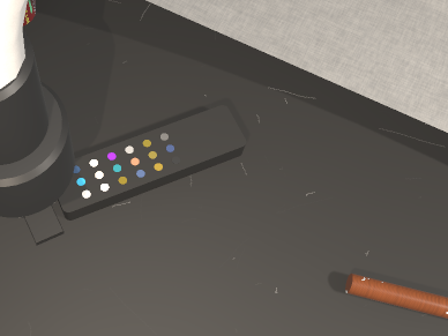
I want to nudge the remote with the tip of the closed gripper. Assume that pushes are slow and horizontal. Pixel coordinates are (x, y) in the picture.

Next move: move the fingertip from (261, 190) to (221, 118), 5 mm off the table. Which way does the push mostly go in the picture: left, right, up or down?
up

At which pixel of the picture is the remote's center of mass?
(147, 161)

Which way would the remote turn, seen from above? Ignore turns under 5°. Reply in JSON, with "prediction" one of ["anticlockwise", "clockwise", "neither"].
{"prediction": "anticlockwise"}
